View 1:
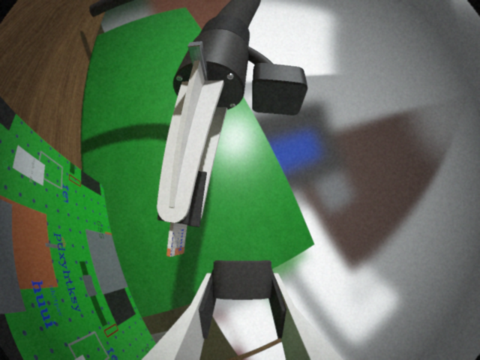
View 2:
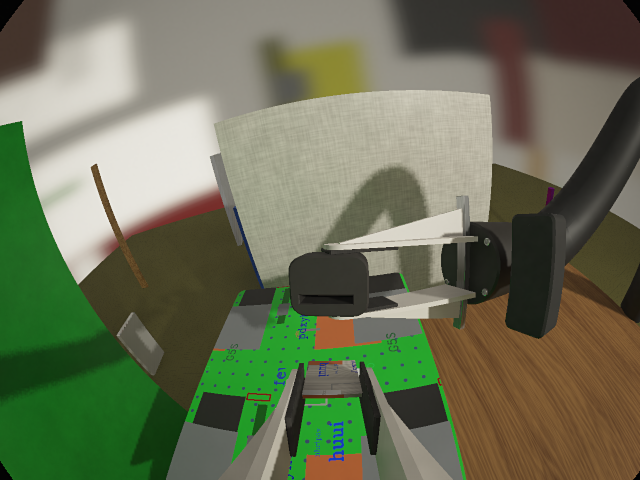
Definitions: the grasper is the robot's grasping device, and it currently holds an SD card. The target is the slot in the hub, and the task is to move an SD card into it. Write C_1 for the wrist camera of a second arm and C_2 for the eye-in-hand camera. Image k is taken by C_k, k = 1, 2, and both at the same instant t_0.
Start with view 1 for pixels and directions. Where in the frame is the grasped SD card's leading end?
[176, 254]
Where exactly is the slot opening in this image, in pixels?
[231, 260]
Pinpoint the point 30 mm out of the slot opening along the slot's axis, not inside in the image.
[232, 213]
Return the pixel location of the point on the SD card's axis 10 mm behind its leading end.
[177, 238]
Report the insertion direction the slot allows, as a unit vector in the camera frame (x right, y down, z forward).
[0.00, 0.91, -0.41]
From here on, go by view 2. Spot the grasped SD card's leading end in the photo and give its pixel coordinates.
[331, 362]
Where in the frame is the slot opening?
[325, 299]
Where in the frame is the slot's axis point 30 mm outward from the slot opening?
[312, 323]
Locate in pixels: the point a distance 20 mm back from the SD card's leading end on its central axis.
[332, 381]
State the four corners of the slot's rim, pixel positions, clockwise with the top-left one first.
[299, 295], [352, 295], [353, 304], [299, 303]
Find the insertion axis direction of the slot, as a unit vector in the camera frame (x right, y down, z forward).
[0.17, -0.08, 0.98]
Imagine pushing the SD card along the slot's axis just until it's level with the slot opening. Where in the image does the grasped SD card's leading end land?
[332, 360]
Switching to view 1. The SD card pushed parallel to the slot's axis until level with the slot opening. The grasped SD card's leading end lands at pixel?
[176, 257]
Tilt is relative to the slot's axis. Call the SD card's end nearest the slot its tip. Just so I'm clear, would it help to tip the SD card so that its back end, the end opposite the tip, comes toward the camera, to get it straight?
No
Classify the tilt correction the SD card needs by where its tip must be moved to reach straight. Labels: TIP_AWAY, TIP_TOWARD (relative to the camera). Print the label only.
TIP_TOWARD
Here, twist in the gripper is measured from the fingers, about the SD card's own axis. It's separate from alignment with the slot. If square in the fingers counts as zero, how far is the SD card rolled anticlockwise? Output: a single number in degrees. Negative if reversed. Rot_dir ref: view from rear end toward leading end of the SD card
0
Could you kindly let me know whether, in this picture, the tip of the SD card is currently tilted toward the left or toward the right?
The tip is tilted toward the left.
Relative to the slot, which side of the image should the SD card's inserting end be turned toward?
Right
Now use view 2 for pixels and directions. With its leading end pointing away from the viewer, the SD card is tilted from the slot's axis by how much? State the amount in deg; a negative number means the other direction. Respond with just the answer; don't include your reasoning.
8
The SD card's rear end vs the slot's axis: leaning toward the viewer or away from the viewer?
Toward
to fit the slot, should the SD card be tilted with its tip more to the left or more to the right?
right
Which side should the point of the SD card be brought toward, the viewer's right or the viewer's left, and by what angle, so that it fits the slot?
The viewer's right, 6°
